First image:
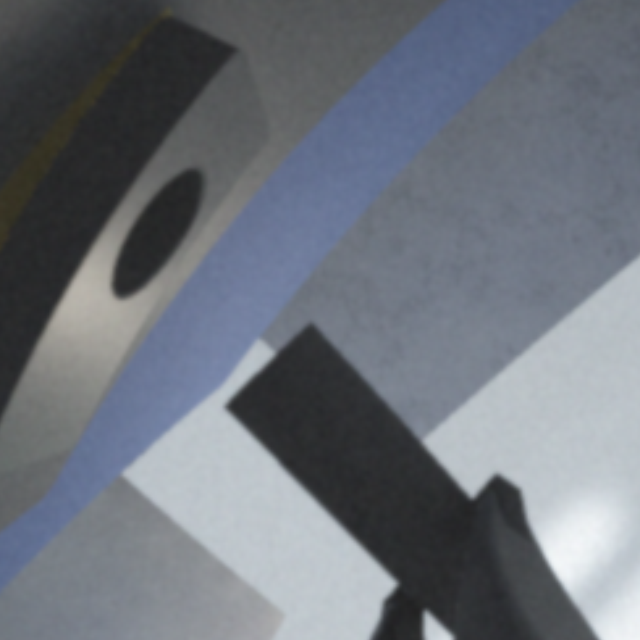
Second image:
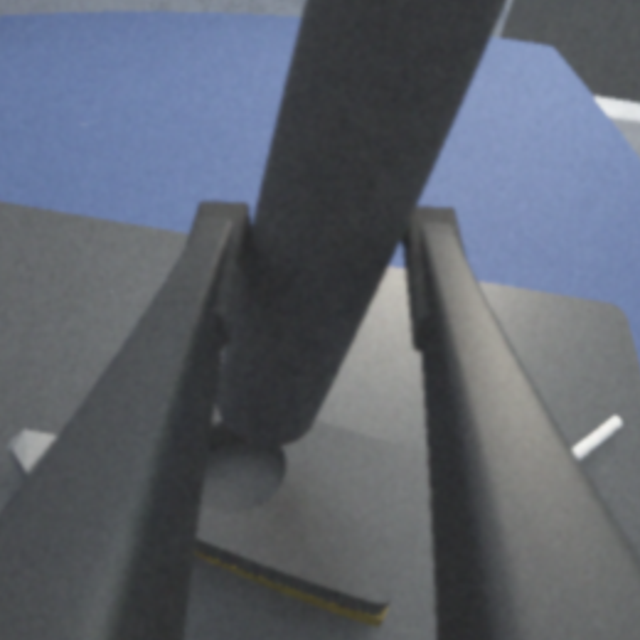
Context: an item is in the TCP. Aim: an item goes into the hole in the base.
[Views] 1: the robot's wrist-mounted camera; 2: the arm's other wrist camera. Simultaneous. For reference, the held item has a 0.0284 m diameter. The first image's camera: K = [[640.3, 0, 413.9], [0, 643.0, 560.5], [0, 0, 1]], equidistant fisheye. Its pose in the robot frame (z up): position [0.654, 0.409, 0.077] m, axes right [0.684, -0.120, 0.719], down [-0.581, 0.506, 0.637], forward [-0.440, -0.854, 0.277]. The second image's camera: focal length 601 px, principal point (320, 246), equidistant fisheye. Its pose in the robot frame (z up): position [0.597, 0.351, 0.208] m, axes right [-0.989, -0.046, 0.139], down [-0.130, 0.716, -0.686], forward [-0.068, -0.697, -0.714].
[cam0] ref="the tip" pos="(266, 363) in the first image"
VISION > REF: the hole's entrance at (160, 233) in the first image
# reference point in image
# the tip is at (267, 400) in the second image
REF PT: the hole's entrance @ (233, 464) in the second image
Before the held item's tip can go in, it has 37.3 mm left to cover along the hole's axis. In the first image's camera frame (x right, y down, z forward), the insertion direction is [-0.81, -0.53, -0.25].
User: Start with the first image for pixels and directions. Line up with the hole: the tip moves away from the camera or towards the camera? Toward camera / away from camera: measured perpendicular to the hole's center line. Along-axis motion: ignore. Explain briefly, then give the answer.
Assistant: The first image: tip at (266, 363), hole at (160, 233)
The second image: tip at (267, 400), hole at (233, 464)
Let g be the gap along the axis, d the offset away from the first image's camera, and s the offset downward in the first image
s ≈ 12.1 mm
In the first image it looks 37.0 mm out along the axis: 0.94 g + 0.35 d - 0.01 s = 37.0
In the second image it looks 13.5 mm across the axis (right is positive): 0.64 d + 0.76 s = 13.5
Solving: g = 37.0 mm, d = 6.7 mm
Answer: Towards

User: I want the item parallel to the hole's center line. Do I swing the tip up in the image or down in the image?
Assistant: Down

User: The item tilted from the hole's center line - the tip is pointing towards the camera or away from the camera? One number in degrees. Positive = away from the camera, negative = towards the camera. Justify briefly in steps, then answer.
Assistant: If it were straight, the item would be seen about 84° from end-on
It's seen about 89° from end-on
Its tail end leans 89 - 84 = 5° away from the camera, so its tip points towards the camera
Answer: -5
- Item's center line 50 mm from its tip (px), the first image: (408, 513)
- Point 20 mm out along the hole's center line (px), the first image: (230, 277)
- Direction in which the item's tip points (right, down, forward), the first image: [-0.65, -0.67, -0.36]
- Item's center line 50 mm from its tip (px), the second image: (308, 280)
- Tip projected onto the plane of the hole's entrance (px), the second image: (275, 461)
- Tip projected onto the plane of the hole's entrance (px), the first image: (139, 282)

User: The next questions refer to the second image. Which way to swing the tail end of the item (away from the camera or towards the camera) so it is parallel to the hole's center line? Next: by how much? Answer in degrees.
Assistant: Away, 4°

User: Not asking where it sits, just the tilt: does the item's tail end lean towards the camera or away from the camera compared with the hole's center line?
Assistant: Towards
